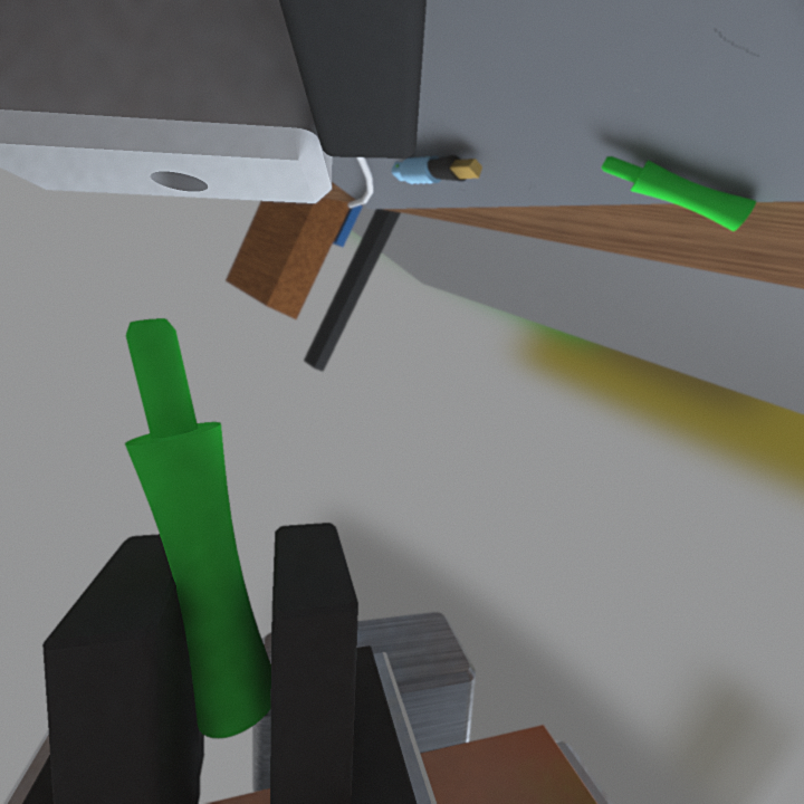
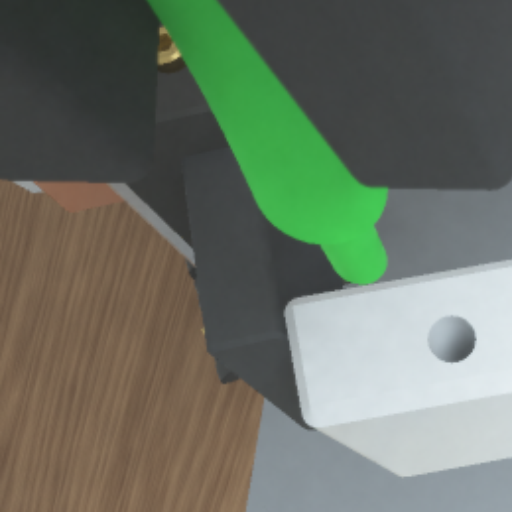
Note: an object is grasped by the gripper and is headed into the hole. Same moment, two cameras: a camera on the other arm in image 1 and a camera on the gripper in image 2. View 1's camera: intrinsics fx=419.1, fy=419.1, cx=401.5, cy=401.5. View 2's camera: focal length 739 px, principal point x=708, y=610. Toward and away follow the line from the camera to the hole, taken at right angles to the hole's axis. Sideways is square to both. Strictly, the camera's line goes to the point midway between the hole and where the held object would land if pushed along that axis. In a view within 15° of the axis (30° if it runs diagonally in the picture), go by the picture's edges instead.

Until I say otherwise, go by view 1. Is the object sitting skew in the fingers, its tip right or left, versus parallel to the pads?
left

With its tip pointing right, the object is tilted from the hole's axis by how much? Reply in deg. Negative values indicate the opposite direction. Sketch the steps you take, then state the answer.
Tip at x=148, y=320
30 mm back along its center line: x=206, y=563
If it were straight, that would be at x=160, y=570
The difference has a component of 46.4 px right
At about 9.32 px/mm, that's 46.4 / 9.32 = 5.0 mm
Its rear end leans asin(5.0 / 30) = 10° that way, so its tip points left
=> -10

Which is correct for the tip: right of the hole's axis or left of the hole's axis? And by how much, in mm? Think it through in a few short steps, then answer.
Tip at x=148, y=320, hole at x=179, y=182
Gap along the axis ≈ 15.5 mm
Pushed straight in, it lands at x=141, y=175
Its miss has a component of 39.2 px left
Scale that way ≈ 10.63 px/mm
Offset = 39.2 / 10.63 = 3.7 mm
=> 3.7 mm left
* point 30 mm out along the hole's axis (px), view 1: x=189, y=443
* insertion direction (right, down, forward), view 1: [0.03, -0.99, -0.13]
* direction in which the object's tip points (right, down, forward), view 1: [-0.14, -0.98, -0.16]
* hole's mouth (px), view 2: x=451, y=339
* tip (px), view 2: x=363, y=265
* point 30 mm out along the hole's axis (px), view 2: x=327, y=182
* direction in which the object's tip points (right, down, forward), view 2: [-0.19, 0.05, 0.98]
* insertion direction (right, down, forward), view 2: [-0.02, 0.04, 1.00]
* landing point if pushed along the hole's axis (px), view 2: x=421, y=332

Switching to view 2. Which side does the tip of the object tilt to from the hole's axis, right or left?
left

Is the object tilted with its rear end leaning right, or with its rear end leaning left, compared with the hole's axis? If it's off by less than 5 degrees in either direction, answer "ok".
right
